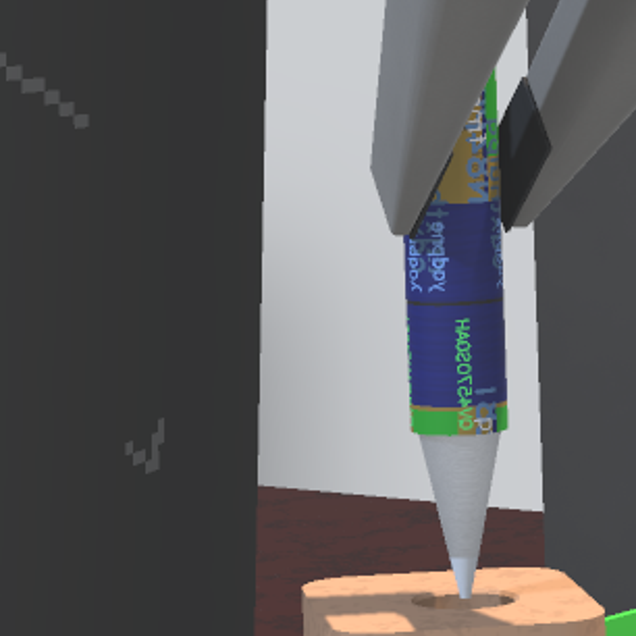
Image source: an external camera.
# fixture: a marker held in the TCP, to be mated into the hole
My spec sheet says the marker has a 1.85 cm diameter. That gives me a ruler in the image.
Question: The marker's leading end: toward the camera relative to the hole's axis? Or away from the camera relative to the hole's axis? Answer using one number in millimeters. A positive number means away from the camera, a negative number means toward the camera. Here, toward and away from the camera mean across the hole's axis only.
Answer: -0.1
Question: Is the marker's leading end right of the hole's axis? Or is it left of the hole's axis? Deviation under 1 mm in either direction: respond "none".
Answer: none
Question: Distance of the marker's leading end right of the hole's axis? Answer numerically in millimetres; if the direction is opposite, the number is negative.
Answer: 0.0
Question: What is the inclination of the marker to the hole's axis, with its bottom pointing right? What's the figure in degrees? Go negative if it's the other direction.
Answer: 0
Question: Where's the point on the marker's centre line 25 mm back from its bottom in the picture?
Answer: (460, 468)
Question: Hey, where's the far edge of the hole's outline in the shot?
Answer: (465, 589)
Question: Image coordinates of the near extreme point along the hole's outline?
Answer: (465, 608)
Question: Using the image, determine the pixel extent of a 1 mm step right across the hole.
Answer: 5.2
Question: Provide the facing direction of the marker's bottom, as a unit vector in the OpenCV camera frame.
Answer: [0.04, 1.00, 0.08]
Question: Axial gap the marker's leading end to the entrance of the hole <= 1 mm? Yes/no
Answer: yes
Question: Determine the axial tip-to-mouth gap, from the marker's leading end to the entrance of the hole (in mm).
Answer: 0.2 mm
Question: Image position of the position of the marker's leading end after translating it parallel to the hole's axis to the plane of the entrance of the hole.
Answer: (465, 598)
